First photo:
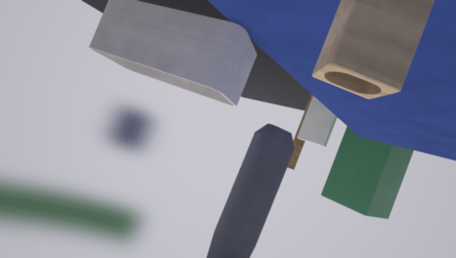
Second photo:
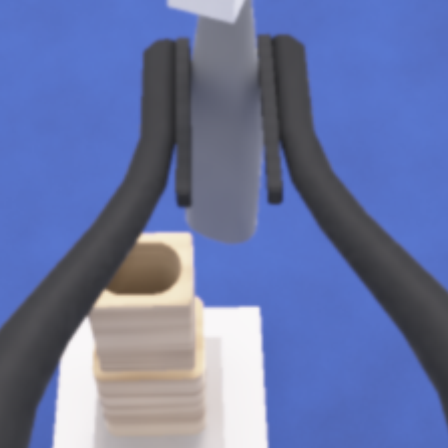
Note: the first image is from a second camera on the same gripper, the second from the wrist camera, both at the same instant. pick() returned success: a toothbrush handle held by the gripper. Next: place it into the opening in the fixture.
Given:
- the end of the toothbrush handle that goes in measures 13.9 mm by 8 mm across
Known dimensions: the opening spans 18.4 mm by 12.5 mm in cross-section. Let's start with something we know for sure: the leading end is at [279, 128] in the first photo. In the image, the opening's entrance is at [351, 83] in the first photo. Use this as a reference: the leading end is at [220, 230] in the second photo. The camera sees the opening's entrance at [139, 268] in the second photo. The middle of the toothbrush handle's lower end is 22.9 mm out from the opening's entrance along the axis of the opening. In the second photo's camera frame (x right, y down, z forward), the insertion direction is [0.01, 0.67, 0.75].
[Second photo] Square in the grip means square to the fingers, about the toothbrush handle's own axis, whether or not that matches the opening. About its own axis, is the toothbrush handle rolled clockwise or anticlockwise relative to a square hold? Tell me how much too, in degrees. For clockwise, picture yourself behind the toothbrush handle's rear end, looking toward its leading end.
20 degrees clockwise
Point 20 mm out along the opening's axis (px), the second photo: [132, 221]
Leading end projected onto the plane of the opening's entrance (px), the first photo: [306, 59]
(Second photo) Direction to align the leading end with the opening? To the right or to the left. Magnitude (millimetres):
17.2 mm left
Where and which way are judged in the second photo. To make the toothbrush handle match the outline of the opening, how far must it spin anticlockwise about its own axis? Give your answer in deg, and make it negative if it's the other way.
20
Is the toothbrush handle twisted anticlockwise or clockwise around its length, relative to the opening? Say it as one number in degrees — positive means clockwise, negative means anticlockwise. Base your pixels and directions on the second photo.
20
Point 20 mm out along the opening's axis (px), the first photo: [330, 140]
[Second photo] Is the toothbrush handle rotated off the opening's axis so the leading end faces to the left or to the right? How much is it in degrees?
1 degree left
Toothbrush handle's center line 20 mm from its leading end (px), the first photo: [255, 189]
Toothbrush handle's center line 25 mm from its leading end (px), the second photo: [222, 159]
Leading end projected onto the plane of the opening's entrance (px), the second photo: [220, 284]
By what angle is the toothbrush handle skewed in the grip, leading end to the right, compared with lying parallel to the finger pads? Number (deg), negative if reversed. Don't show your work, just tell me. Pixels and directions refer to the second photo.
-2
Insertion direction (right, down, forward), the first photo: [0.37, -0.93, 0.03]
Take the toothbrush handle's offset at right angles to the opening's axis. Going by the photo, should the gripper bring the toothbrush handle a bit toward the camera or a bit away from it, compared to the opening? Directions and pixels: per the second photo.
A bit away from the camera, 5.3 mm.
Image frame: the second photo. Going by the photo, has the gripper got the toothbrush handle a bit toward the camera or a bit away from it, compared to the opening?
A bit toward the camera, 5.3 mm.
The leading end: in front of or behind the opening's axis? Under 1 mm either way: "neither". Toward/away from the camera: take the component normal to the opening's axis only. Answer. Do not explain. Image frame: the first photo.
In front
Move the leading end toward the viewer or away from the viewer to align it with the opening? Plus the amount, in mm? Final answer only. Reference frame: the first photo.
9.0 mm away
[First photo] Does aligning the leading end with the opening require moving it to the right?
Yes
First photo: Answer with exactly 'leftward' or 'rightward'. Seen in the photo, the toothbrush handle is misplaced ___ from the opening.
leftward
